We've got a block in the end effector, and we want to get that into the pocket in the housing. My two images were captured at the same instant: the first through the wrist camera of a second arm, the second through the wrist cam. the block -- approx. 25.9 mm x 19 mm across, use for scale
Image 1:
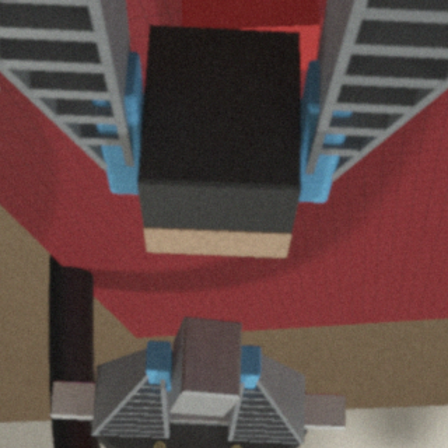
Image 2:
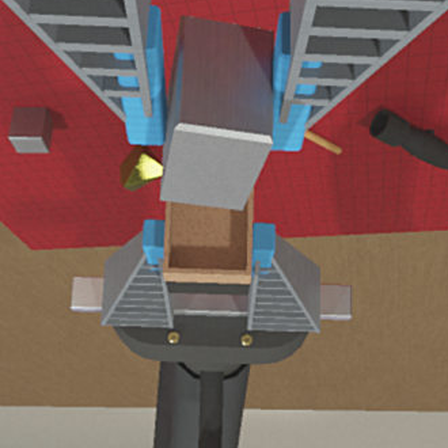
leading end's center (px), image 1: [212, 356]
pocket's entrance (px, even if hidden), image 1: [219, 182]
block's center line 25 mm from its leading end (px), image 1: [198, 377]
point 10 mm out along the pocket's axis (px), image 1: [218, 208]
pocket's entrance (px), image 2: [209, 222]
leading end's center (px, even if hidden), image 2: [203, 157]
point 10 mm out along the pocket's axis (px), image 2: [208, 210]
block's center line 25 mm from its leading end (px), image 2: [223, 86]
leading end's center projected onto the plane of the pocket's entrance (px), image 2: [208, 259]
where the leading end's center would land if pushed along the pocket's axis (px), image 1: [216, 234]
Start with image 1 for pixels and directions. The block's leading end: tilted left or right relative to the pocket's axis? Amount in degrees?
right, 11°
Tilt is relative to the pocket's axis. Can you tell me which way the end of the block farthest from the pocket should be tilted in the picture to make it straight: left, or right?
Right
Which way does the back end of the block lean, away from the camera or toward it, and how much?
Away from the camera, 5 degrees.
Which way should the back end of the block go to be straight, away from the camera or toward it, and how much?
Toward the camera, 5 degrees.
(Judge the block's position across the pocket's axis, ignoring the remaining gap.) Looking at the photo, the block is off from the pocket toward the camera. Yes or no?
Yes
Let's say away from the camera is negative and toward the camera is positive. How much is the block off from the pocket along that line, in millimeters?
+13.4 mm
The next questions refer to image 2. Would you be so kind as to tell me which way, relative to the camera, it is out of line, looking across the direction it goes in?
Toward the camera
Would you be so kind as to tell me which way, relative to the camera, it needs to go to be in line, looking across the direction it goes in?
Away from the camera
